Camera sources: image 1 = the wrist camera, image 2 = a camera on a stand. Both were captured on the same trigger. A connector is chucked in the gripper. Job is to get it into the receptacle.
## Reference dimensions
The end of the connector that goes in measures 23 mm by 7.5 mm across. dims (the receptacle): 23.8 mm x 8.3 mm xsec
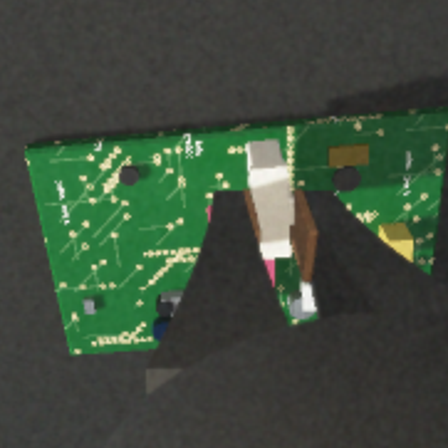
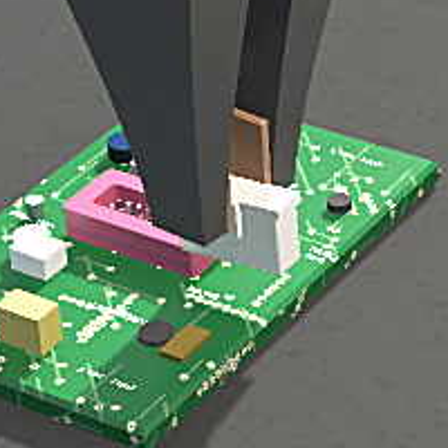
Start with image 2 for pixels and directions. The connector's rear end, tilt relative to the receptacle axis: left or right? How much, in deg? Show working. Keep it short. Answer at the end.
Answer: Leading end at [240, 253]
10 mm back along its center line: [236, 209]
If it were straight, that would be at [237, 210]
The difference has a component of 1.2 px left
At about 5.23 px/mm, that's 1.2 / 5.23 = 0.2 mm
Its rear end leans asin(0.2 / 10) = 1° that way, so its leading end points right
So: 1 degree left

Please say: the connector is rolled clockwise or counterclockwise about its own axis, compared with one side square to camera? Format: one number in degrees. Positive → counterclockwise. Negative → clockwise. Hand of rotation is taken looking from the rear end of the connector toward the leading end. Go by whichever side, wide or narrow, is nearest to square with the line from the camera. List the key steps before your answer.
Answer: Across its leading end, its midline runs from [190, 241] to [291, 266]
Square to the camera, that would run from [181, 259] to [299, 248]
So it's rolled about 35° clockwise
So: -35

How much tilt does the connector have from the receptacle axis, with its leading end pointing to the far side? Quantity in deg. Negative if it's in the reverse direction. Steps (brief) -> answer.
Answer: If it were straight, the connector would be seen about 56° from end-on
It's seen about 59° from end-on
Its rear end leans 59 - 56 = 3° to the far side, so its leading end points to the near side
So: -3

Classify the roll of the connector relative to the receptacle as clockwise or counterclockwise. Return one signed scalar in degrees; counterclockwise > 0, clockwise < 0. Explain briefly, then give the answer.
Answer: Across its leading end, its midline runs from [190, 241] to [291, 266]
Matched to the receptacle, that would run from [191, 240] to [290, 267]
So it's rolled about 2° counterclockwise
So: 2

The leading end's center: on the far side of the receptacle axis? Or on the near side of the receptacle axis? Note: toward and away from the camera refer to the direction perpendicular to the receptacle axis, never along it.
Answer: Near side

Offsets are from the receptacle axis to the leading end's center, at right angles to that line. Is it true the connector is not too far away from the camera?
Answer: Yes

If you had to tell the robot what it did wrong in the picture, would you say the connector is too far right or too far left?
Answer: I'd say it's too far right.

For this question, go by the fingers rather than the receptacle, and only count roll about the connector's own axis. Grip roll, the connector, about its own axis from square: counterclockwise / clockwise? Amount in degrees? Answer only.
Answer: 7 degrees counterclockwise

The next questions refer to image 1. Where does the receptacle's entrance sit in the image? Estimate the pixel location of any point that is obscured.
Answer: [243, 267]

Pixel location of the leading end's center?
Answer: [264, 181]

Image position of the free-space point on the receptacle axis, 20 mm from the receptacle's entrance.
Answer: [251, 316]

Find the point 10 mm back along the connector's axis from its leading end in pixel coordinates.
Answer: [269, 204]

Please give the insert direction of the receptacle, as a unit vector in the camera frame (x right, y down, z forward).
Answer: [0.00, -0.50, 0.87]

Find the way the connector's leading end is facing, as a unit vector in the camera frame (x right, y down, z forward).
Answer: [0.02, -0.54, 0.84]

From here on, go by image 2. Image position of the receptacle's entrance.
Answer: [150, 207]

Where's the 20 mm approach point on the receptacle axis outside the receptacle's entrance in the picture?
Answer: [142, 122]

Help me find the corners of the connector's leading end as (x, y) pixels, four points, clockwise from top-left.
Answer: [180, 250], [201, 232], [301, 257], [281, 276]

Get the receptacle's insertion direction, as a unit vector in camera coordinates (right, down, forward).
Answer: [0.04, 0.84, 0.54]

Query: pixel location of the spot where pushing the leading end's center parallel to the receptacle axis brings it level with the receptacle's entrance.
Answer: [240, 257]

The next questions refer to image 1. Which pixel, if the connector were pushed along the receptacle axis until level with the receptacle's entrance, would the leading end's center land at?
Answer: [263, 180]
